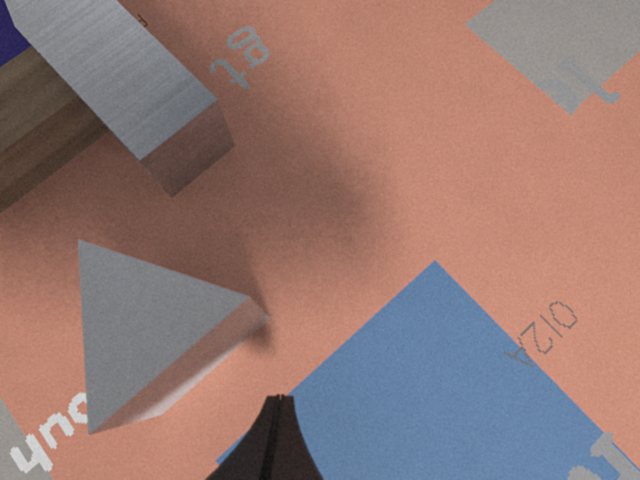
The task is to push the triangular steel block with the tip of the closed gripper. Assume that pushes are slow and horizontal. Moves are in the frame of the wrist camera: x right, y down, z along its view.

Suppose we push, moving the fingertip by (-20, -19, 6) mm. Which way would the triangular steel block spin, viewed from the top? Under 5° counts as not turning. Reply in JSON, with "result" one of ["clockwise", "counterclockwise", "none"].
{"result": "counterclockwise"}

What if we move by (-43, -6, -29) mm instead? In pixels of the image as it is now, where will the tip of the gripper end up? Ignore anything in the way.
(41, 426)

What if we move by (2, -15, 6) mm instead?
(290, 338)
